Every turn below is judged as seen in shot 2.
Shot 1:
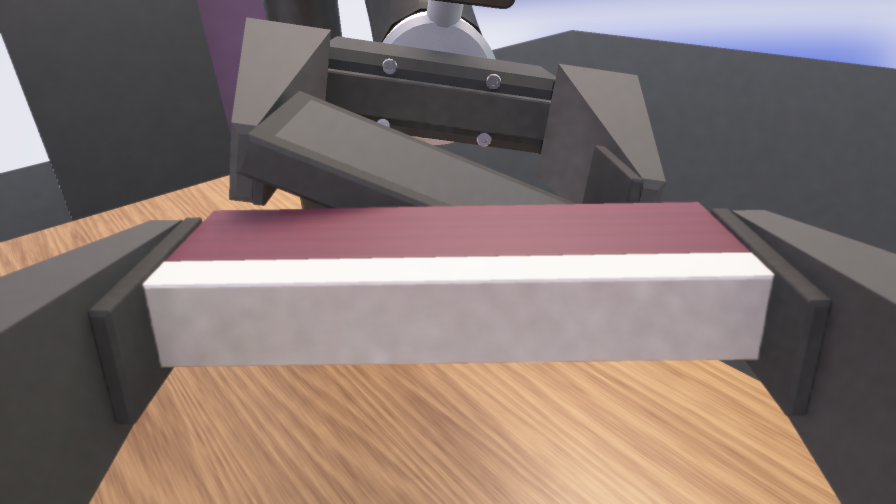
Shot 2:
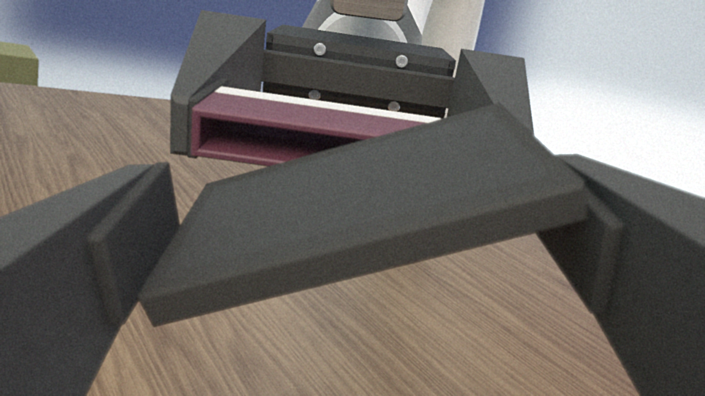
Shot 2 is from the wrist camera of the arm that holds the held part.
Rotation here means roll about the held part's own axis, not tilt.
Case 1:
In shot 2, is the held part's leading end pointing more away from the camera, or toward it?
Away
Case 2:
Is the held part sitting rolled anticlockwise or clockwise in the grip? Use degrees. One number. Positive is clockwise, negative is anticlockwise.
-15
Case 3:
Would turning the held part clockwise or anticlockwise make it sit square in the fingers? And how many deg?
Clockwise, 15°
